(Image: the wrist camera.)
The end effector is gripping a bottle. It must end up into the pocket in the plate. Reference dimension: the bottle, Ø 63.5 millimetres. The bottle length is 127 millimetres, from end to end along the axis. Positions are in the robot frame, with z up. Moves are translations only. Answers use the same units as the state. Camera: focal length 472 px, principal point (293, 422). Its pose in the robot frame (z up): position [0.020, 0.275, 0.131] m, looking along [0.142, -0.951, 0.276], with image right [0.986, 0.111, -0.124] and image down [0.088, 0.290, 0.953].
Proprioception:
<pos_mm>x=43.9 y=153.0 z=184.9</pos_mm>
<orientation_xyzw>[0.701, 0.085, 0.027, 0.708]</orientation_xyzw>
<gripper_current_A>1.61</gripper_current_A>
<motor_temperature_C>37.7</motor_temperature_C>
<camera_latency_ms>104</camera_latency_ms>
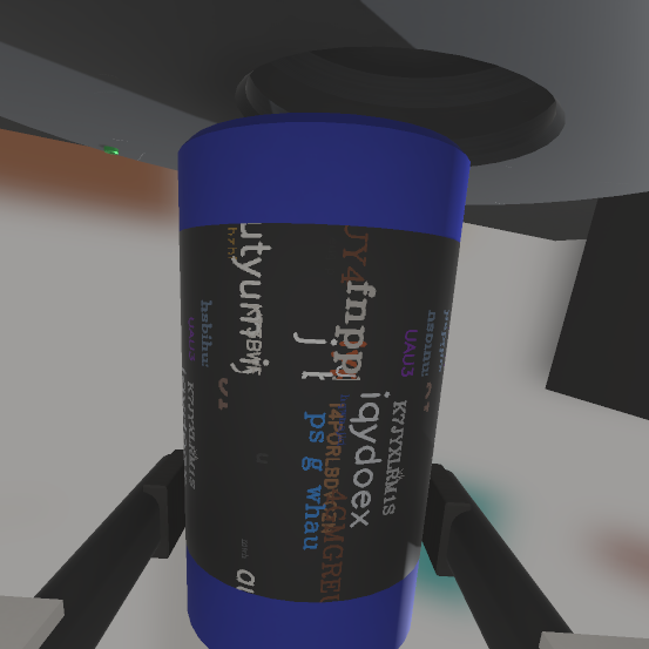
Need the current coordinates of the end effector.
x=43.9 y=153.0 z=184.9
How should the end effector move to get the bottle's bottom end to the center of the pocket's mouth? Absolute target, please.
x=58.2 y=153.2 z=175.7
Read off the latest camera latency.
104 ms
